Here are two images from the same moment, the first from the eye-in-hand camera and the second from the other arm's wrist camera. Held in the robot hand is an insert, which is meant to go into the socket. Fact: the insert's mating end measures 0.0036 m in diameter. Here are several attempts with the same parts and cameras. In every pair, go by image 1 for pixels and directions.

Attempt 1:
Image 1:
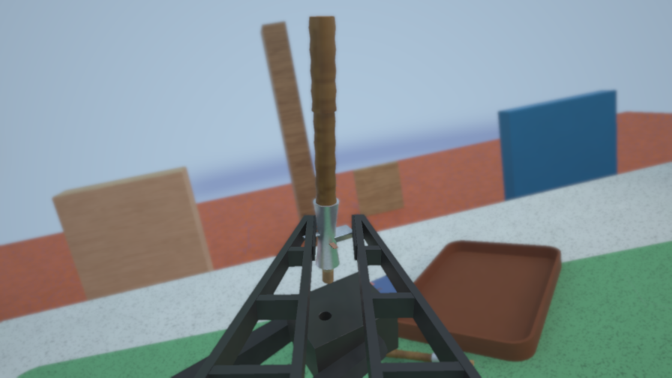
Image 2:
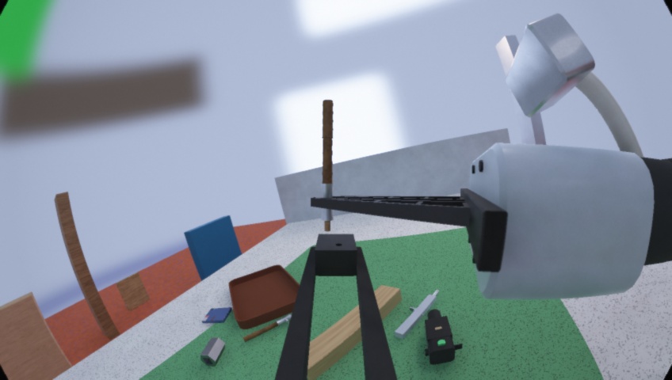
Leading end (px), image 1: [328, 280]
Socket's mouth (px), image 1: [325, 315]
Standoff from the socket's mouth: 6.7 mm

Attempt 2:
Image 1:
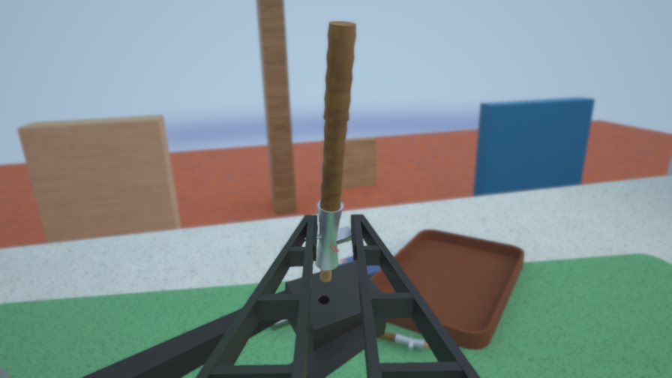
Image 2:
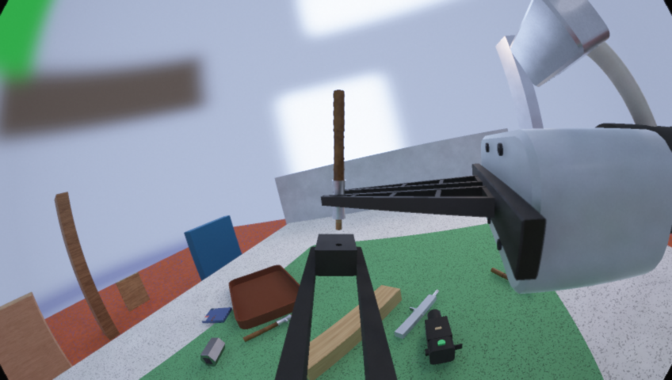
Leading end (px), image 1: [325, 278]
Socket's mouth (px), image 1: [323, 299]
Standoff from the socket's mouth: 9.2 mm
